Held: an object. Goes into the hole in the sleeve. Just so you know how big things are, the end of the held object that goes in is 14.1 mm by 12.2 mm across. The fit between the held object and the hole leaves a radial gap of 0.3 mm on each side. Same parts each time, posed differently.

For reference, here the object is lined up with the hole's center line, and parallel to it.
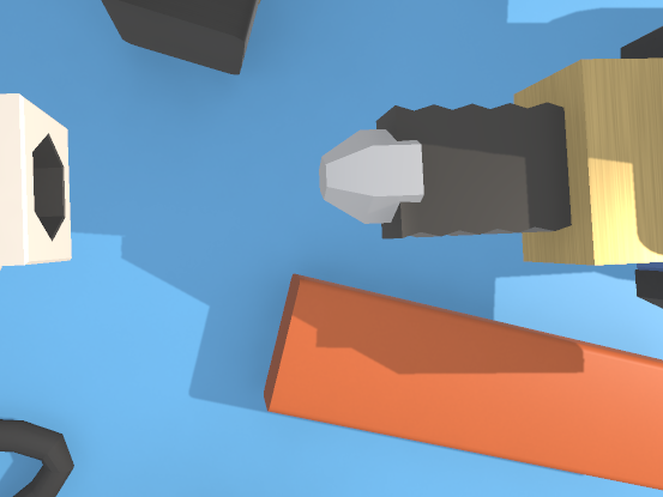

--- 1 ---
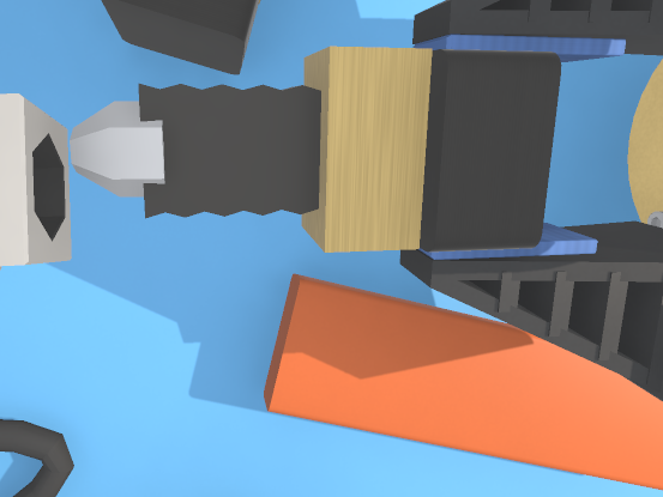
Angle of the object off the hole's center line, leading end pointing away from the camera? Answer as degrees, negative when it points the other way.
-3
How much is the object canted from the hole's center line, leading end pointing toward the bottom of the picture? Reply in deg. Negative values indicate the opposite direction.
-1
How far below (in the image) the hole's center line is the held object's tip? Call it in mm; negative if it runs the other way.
-5.1
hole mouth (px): x=50, y=187
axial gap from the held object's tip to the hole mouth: 2.8 mm

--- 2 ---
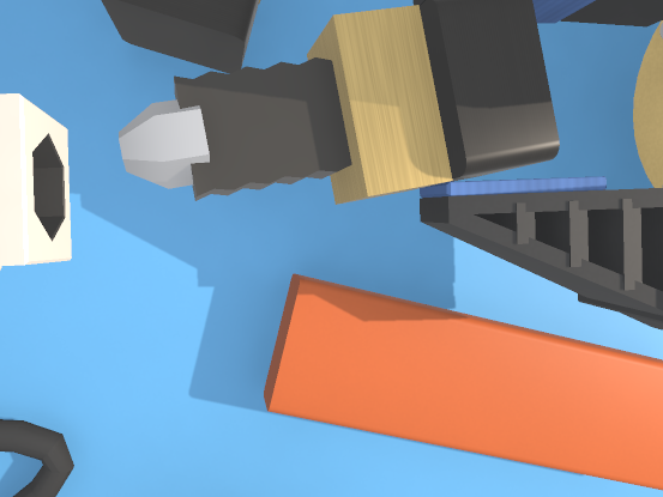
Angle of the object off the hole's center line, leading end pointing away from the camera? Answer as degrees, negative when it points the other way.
-6
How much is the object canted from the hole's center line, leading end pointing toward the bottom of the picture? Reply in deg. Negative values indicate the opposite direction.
8
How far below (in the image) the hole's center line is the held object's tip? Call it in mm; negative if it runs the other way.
-4.9
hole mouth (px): x=50, y=187
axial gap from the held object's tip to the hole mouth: 8.5 mm

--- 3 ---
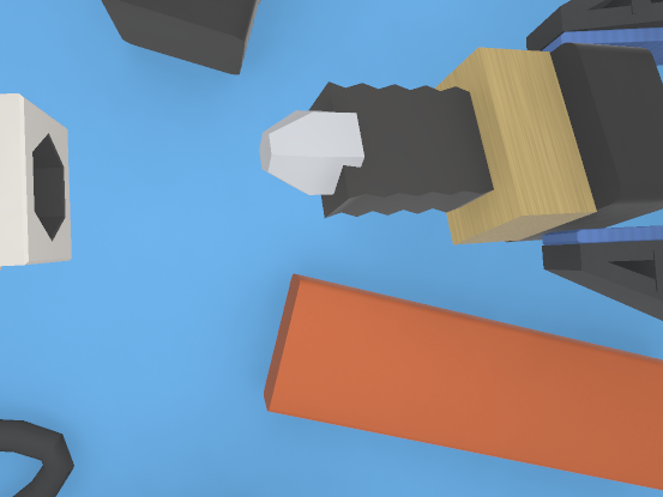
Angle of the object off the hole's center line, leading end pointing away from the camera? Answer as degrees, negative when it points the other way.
-12
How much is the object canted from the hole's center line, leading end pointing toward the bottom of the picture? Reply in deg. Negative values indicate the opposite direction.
-1
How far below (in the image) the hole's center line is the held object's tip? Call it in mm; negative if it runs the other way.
-4.1
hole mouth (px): x=50, y=187
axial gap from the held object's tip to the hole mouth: 30.6 mm

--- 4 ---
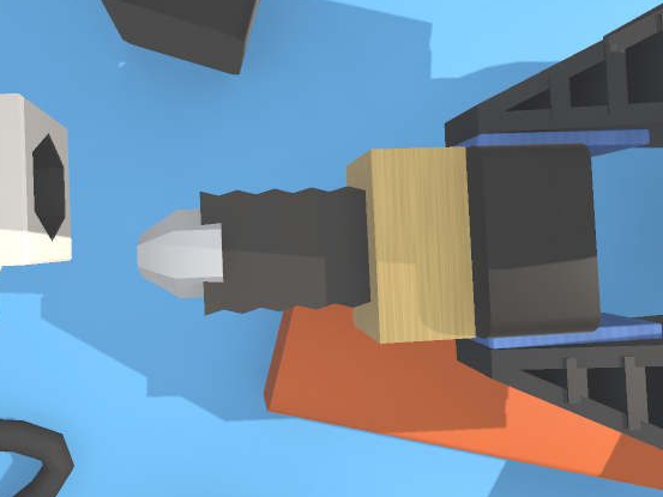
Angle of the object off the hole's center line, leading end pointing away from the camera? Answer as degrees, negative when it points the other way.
1
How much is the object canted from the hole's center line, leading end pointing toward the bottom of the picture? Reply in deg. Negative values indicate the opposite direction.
0
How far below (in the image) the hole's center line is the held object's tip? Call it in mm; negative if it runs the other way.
10.8
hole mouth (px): x=50, y=187
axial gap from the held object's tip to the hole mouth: 10.7 mm

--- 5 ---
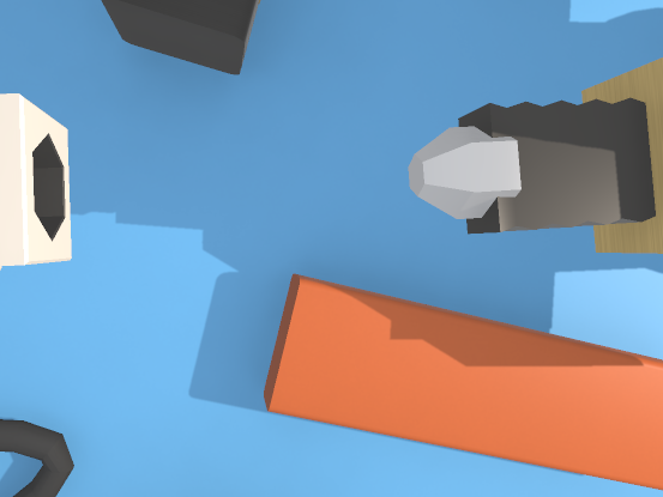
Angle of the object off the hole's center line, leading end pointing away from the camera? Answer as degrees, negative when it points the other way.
-2
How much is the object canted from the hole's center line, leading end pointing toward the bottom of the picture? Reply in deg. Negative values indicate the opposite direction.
1
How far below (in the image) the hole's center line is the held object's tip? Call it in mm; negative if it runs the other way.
0.1
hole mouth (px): x=50, y=187
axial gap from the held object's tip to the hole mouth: 53.1 mm

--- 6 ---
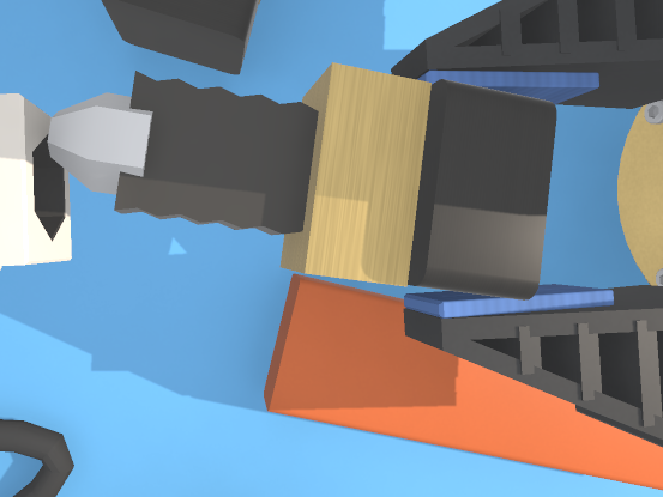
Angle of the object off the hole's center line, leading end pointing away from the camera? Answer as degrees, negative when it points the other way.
-3
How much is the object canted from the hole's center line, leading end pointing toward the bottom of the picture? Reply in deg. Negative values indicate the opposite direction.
-11
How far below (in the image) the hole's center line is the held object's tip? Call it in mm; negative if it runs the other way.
-7.3
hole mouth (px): x=50, y=187
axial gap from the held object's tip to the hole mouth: 1.3 mm

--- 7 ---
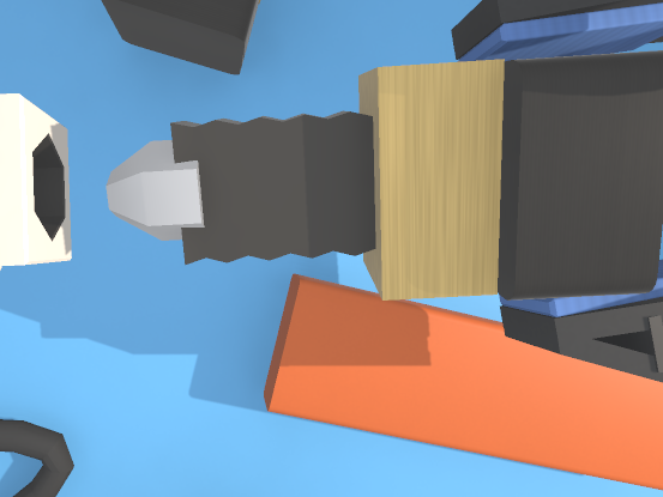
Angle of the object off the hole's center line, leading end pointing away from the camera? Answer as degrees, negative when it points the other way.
7
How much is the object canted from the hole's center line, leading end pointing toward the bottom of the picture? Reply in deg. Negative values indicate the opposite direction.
1
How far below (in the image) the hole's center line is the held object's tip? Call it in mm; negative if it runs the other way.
1.3
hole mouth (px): x=50, y=187
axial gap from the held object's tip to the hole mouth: 8.9 mm
